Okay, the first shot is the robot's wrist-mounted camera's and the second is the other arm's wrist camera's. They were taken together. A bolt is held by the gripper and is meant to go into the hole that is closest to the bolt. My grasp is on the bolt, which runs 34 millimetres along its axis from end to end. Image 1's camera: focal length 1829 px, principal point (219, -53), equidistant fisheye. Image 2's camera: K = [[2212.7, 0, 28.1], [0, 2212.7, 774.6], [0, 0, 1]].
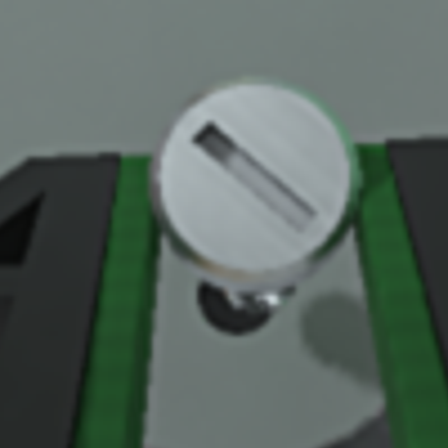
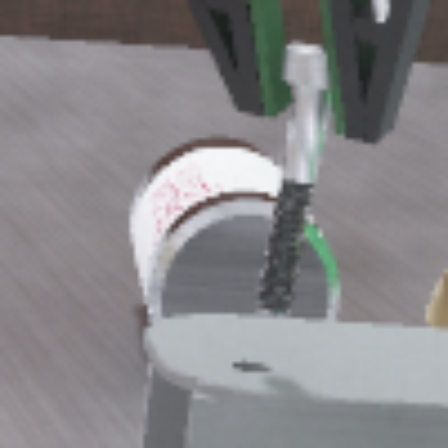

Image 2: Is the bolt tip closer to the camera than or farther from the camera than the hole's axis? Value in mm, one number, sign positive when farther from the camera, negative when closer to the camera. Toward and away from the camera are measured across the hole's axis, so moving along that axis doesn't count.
-0.3

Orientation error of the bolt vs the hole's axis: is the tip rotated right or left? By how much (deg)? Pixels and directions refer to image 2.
3 degrees left

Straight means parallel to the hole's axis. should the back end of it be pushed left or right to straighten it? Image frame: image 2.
left

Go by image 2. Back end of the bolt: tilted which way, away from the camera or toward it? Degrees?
Away from the camera, 2°

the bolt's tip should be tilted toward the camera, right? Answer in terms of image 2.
no
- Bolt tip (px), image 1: (259, 275)
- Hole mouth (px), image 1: (237, 295)
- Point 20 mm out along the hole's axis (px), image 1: (225, 276)
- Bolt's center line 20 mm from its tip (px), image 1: (256, 226)
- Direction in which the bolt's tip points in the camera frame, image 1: [0.03, 0.30, 0.95]
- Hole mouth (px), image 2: (251, 367)
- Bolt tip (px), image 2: (272, 311)
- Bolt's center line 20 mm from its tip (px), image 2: (300, 162)
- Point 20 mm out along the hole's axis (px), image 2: (271, 221)
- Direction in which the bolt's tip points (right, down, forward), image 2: [-0.14, 0.91, 0.40]
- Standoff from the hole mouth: 8.1 mm
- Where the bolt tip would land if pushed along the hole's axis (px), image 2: (264, 369)
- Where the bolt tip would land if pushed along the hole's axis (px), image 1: (261, 282)

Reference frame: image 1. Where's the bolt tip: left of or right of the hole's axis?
Right

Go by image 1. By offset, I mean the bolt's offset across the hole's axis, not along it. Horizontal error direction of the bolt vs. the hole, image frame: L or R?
R
